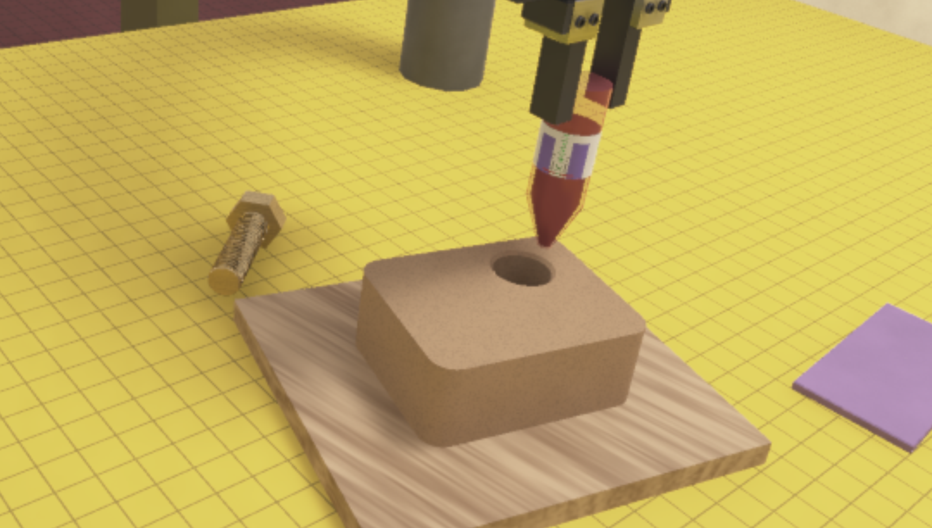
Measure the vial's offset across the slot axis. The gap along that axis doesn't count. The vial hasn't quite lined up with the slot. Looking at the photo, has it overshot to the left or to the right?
It has overshot to the right.
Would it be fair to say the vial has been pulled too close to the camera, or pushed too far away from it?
pushed
